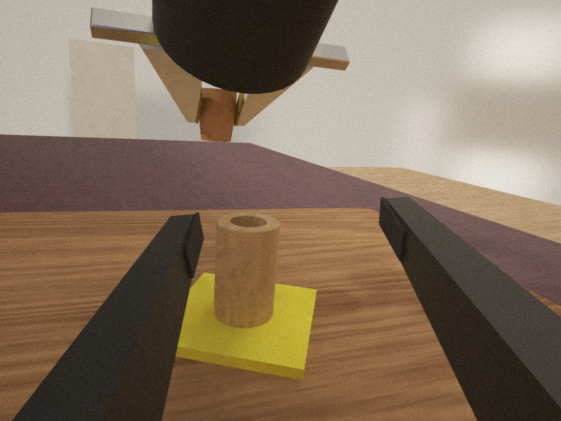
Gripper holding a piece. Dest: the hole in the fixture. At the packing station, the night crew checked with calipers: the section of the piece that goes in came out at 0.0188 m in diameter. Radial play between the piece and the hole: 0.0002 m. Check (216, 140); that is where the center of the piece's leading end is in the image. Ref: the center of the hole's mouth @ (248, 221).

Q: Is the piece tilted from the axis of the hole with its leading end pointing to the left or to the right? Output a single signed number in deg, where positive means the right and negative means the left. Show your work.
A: Leading end at (216, 140)
20 mm back along its center line: (217, 101)
If it were straight, that would be at (217, 101)
The difference has a component of 0.1 px to the right
At about 1.96 px/mm, that's 0.1 / 1.96 = 0.1 mm
Its tail end leans asin(0.1 / 20) = 0° that way
Final answer: 0
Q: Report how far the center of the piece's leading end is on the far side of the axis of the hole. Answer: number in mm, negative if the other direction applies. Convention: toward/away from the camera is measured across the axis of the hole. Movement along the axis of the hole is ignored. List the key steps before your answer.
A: Leading end at (216, 140), hole at (248, 221)
Gap along the axis ≈ 39.0 mm
Pushed straight in, it lands at (214, 210)
Its miss has a component of 9.7 px further from the camera
Scale that way ≈ 0.54 px/mm
Offset = 9.7 / 0.54 = 18.0 mm
Final answer: 18.0
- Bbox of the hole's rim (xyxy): [230, 215, 266, 227]
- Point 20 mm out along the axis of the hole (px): (250, 183)
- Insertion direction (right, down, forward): [-0.08, 0.96, 0.26]
